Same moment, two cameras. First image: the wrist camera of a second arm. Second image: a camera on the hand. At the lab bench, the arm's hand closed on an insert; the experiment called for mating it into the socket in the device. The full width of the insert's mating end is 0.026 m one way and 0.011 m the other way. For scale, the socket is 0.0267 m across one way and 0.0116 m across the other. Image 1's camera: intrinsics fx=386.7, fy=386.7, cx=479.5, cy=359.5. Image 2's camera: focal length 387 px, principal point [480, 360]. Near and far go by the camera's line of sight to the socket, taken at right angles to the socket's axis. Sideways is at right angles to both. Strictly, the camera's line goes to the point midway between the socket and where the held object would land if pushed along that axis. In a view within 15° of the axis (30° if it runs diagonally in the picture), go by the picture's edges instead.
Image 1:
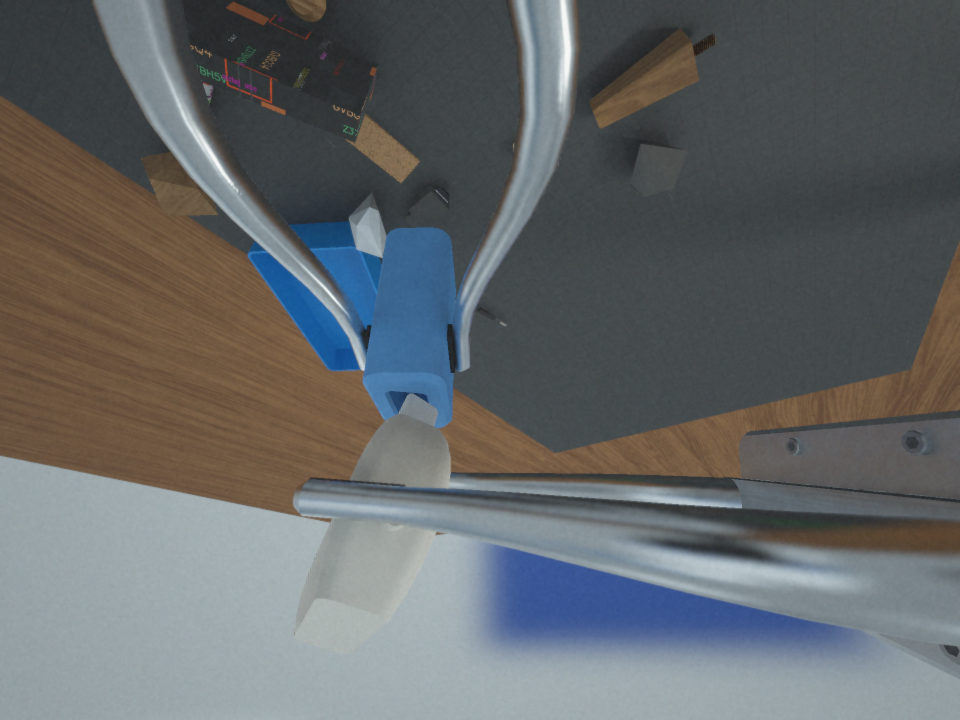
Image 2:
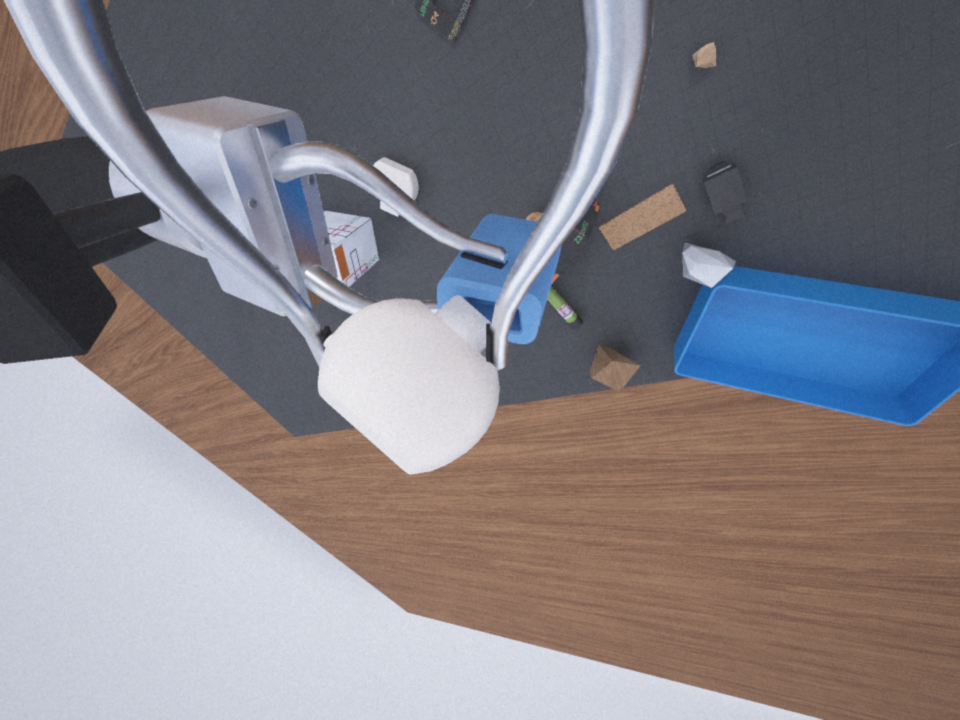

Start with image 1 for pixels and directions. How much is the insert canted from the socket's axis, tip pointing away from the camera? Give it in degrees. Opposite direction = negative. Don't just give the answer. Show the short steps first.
If it were straight, the insert would be seen about 68° from end-on
It's seen about 52° from end-on
Its rear end leans 68 - 52 = 16° closer to the camera, so its tip points farther from the camera
Answer: 16
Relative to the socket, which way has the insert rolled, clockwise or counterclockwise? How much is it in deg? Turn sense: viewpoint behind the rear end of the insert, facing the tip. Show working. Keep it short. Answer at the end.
Across its tip, its midline runs from [397, 415] to [427, 427]
Matched to the socket, that would run from [397, 419] to [428, 423]
So it's rolled about 24° clockwise
Answer: Clockwise, 24 degrees
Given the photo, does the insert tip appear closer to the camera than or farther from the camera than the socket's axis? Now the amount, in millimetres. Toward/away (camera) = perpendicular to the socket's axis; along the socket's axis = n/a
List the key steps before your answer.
Image 1: tip at [413, 421], socket at [412, 409]
Image 2: tip at [475, 319], socket at [488, 315]
Let g be the gap along the axis, d the offset away from image 1's camera, and s the offset to the right in image 1
s ≈ 0.5 mm
In image 1 it looks 3.8 mm out along the axis: 0.92 g + 0.4 d = 3.8
In image 2 it looks -4.2 mm across the axis (right is positive): 1.0 d - 0.08 s = -4.2
Solving: g = 5.9 mm, d = -4.2 mm
Answer: Closer, 4.2 mm
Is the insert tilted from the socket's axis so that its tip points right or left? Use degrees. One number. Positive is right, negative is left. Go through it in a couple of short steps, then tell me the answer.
Tip at [413, 421]
50 mm back along its center line: [350, 589]
If it were straight, that would be at [397, 604]
The difference has a component of 45.8 px left
At about 4.26 px/mm, that's 45.8 / 4.26 = 10.8 mm
Its rear end leans asin(10.8 / 50) = 12° that way, so its tip points right
Answer: 12
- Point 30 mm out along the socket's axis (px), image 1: [404, 502]
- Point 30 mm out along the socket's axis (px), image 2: [465, 365]
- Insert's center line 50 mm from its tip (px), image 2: [383, 412]
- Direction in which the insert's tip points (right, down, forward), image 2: [0.58, -0.65, 0.49]
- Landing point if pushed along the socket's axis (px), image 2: [479, 310]
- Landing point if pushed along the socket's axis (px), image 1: [414, 404]
